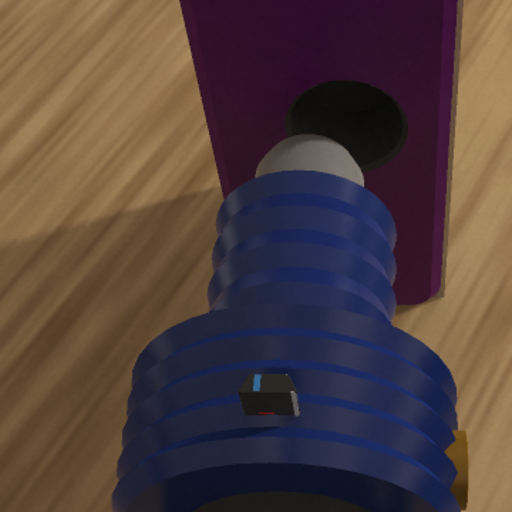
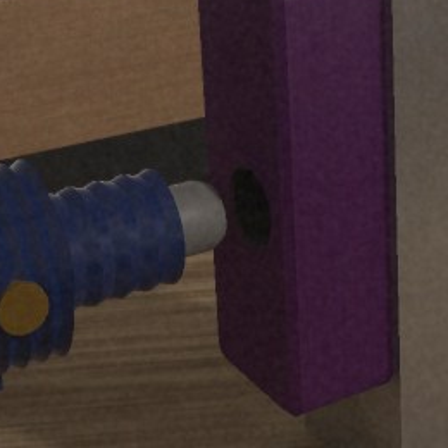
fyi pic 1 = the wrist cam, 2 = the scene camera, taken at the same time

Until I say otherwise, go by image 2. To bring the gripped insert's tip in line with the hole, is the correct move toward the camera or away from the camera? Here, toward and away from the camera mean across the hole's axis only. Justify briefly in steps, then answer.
Image 2: tip at (212, 212), hole at (249, 208)
Image 1: tip at (310, 166), hole at (346, 129)
Let g be the gap along the axis, d the offset away from image 2's camera, and s the offset downward in image 2
s ≈ -1.1 mm
In image 2 it looks 8.0 mm out along the axis: 0.9 g + 0.44 d = 8.0
In image 1 it looks -5.0 mm across the axis (right is positive): -0.88 d + 0.48 s = -5.0
Solving: g = 6.4 mm, d = 5.1 mm
Final answer: toward
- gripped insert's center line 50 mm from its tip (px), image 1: (291, 474)
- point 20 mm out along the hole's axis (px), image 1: (342, 233)
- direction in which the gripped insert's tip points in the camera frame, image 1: [0.00, -0.86, 0.51]
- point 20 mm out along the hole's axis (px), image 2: (166, 229)
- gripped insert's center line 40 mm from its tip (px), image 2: (36, 257)
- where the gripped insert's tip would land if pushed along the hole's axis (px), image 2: (238, 205)
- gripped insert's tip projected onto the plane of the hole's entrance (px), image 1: (312, 134)
